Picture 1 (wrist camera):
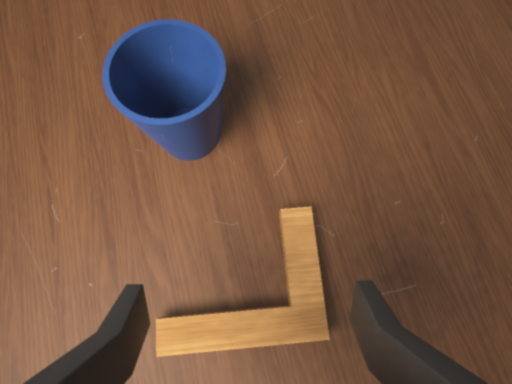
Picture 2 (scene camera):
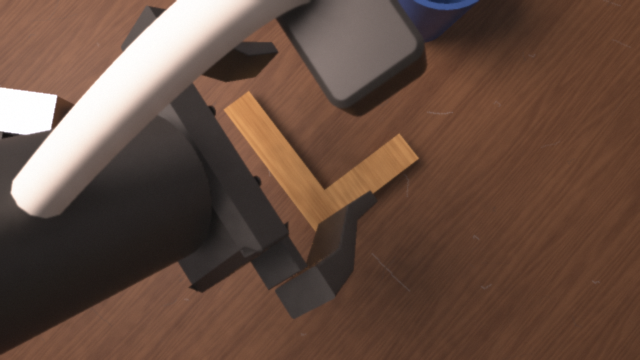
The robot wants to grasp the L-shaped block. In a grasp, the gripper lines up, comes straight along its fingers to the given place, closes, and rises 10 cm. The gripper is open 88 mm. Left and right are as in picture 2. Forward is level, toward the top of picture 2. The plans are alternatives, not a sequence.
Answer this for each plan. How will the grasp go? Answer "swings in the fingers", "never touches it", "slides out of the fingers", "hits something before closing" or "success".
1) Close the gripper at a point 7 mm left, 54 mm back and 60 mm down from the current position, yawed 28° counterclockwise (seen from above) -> never touches it
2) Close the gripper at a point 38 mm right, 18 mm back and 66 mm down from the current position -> success
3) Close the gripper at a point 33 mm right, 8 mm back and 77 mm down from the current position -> hits something before closing
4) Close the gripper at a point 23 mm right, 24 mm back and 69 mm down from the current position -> success
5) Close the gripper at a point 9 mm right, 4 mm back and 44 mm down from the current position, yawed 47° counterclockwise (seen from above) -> never touches it
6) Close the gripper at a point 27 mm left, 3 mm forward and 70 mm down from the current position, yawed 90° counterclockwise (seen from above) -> success
